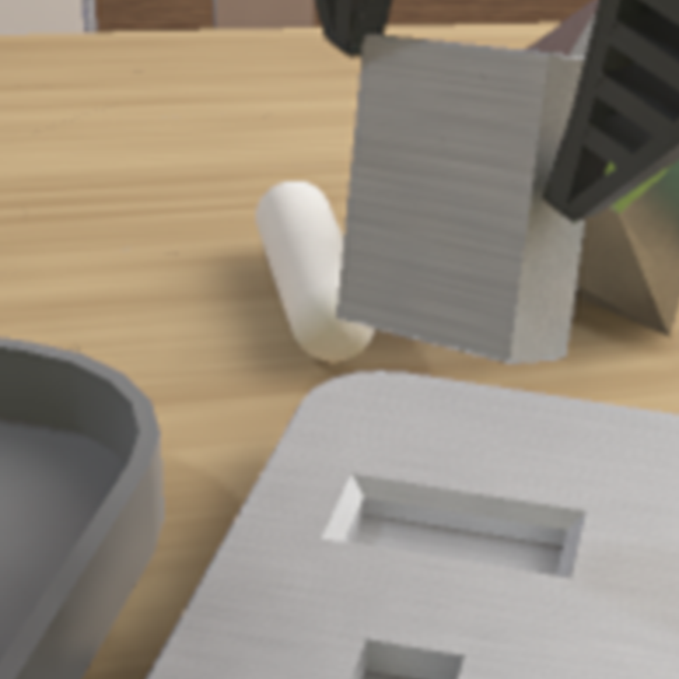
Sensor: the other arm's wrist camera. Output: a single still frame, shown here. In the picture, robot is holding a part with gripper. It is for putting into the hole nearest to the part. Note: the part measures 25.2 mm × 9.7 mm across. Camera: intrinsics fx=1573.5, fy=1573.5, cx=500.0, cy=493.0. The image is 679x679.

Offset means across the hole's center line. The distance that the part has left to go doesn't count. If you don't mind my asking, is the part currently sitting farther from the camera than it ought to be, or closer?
closer
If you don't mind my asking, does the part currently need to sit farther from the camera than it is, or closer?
farther
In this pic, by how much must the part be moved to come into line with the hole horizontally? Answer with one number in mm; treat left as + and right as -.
-2.7 mm
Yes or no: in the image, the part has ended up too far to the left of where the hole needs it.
Yes
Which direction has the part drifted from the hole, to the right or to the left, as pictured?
It has drifted to the left.
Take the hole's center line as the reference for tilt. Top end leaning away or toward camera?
away
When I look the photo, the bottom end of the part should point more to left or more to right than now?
right
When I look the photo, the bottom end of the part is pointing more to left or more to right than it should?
left
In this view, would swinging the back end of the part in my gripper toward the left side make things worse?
No
